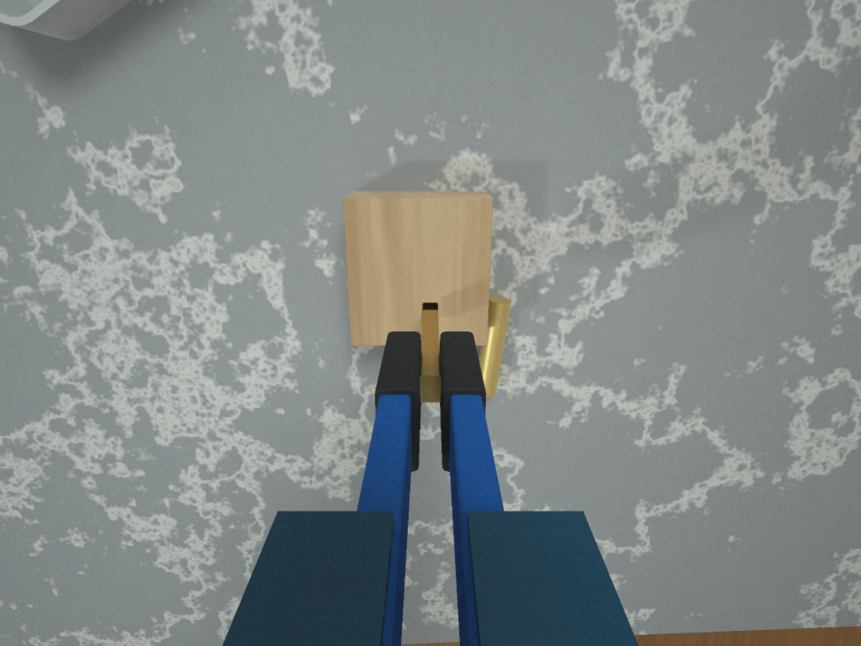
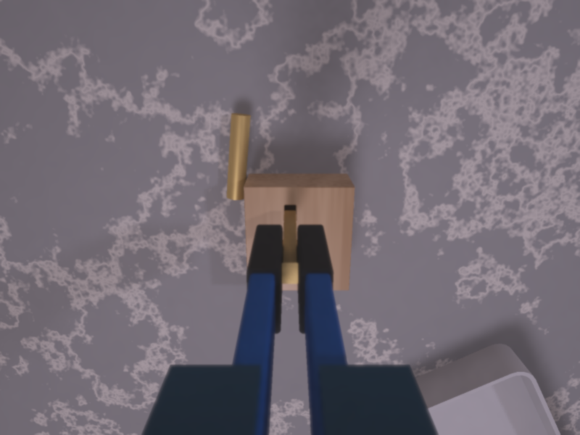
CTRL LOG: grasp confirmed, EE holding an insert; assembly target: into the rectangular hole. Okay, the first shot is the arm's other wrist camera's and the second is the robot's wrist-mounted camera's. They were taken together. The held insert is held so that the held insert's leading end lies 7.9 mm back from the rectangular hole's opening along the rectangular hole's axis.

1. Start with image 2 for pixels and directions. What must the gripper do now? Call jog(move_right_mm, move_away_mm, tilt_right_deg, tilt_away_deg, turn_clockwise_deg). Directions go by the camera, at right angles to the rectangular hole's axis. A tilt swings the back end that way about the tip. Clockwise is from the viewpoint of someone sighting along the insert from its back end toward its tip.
jog(0.1, 0.0, 0, 0, 0)
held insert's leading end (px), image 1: [430, 320]
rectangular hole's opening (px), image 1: [430, 313]
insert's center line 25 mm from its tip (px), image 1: [430, 345]
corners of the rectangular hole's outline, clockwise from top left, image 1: [422, 303], [438, 303], [437, 324], [422, 324]
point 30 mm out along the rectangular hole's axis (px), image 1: [430, 342]
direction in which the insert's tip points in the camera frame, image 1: [0.00, -0.34, 0.94]
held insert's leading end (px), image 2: [290, 218]
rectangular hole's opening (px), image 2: [290, 213]
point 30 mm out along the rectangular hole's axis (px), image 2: [290, 236]
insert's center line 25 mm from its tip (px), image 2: [290, 238]
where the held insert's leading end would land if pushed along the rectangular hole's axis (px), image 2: [290, 213]
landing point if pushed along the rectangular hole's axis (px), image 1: [430, 313]
